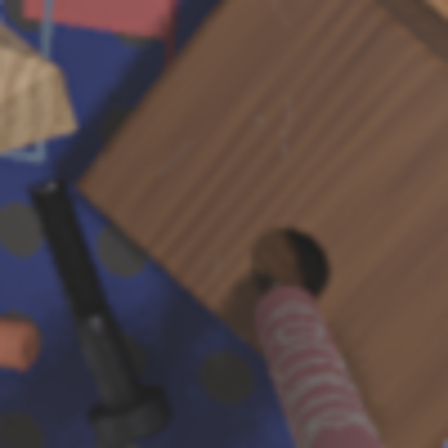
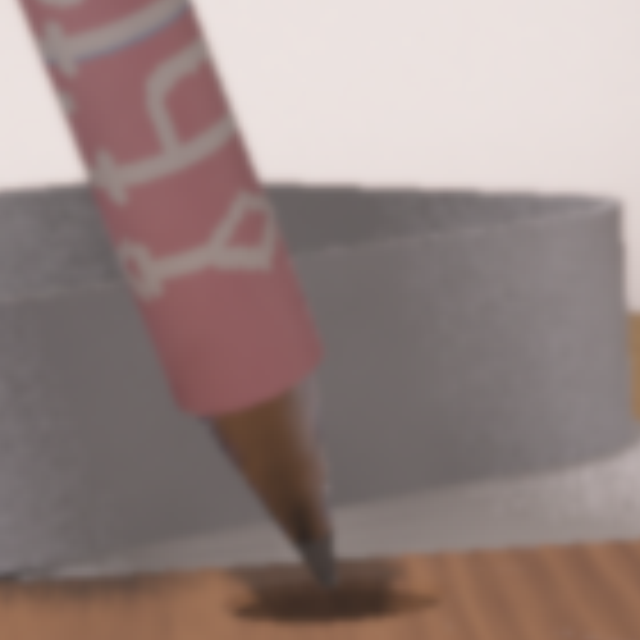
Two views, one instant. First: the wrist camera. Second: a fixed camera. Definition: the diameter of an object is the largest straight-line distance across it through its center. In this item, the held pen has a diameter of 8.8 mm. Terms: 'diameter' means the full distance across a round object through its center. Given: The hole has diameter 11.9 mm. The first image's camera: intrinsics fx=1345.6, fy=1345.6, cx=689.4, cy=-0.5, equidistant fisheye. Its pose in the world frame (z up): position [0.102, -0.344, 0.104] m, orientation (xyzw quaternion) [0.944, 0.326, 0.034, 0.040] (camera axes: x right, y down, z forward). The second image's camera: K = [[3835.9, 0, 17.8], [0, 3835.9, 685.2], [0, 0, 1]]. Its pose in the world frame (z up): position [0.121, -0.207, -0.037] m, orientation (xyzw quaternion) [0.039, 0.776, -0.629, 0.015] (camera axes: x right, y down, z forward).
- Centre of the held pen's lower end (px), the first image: [275, 285]
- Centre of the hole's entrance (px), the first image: [288, 268]
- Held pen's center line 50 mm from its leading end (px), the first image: [329, 424]
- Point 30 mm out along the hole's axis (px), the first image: [229, 338]
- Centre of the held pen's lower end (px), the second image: [330, 584]
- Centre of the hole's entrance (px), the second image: [335, 600]
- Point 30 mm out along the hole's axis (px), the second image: [305, 65]
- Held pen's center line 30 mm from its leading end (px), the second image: [148, 114]
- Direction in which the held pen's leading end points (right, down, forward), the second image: [0.36, 0.84, 0.41]
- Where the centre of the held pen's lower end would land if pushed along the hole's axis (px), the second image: [330, 589]
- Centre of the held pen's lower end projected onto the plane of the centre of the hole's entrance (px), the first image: [276, 284]
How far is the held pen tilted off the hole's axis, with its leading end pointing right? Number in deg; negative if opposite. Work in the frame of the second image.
16
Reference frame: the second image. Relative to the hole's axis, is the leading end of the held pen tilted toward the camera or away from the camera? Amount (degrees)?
Away, 15 deg
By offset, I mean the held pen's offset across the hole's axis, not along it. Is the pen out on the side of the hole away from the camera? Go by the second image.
Yes
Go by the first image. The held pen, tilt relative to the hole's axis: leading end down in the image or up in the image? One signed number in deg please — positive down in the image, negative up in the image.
-1
